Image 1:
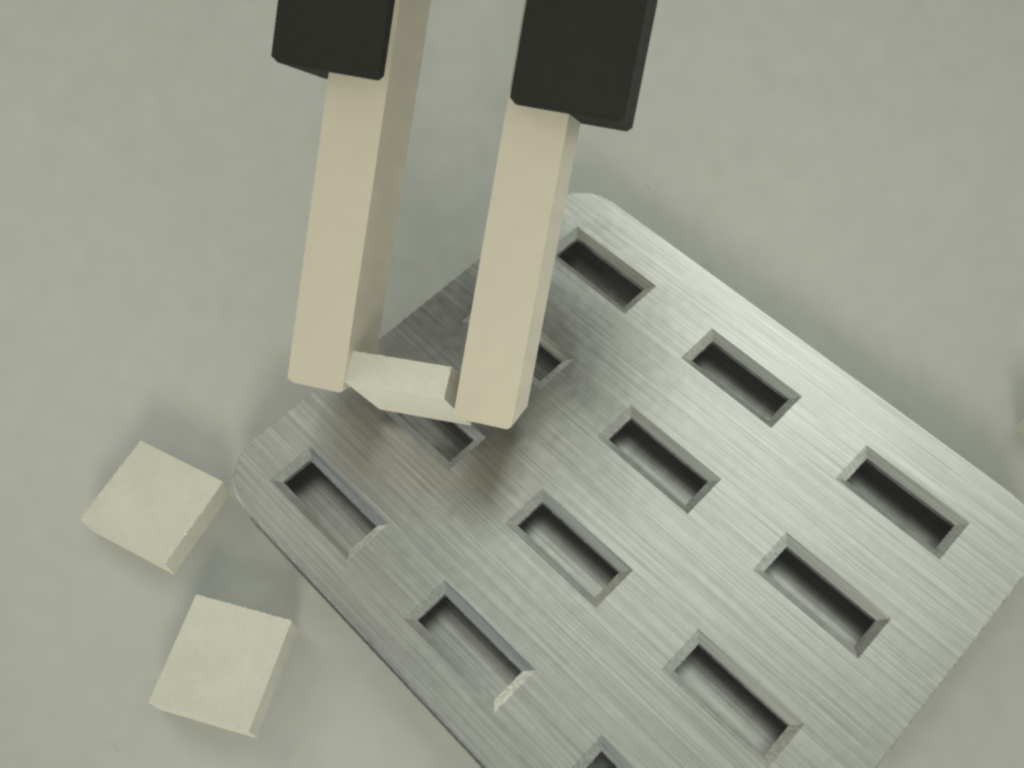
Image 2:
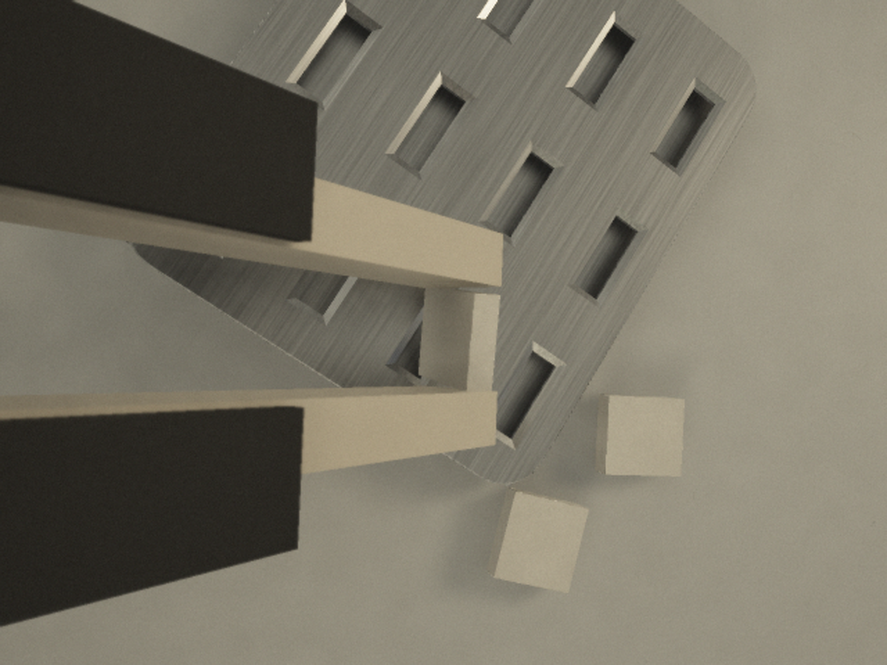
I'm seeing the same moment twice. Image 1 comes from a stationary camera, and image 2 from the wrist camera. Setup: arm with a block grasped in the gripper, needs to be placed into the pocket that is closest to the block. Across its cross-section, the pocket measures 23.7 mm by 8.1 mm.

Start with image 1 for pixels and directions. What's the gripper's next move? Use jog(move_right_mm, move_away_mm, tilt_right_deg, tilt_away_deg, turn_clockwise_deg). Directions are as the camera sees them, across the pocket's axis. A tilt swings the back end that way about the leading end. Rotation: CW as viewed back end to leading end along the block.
jog(-0.8, -0.7, 13, 11, 31)
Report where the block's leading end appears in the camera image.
(428, 403)
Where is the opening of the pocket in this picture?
(427, 417)
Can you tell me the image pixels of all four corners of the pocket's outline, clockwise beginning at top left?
(381, 397), (406, 376), (474, 437), (448, 459)
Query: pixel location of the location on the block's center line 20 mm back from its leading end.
(403, 379)
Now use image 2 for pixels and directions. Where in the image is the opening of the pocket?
(432, 333)
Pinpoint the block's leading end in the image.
(433, 331)
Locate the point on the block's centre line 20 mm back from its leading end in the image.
(473, 341)
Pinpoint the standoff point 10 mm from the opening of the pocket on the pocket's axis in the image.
(441, 333)
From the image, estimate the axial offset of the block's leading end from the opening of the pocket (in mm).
5 mm
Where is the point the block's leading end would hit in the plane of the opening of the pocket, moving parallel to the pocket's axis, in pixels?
(429, 331)
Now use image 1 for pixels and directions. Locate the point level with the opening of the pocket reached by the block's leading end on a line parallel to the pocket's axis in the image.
(430, 414)
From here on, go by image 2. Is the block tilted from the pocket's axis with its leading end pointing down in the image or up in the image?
up
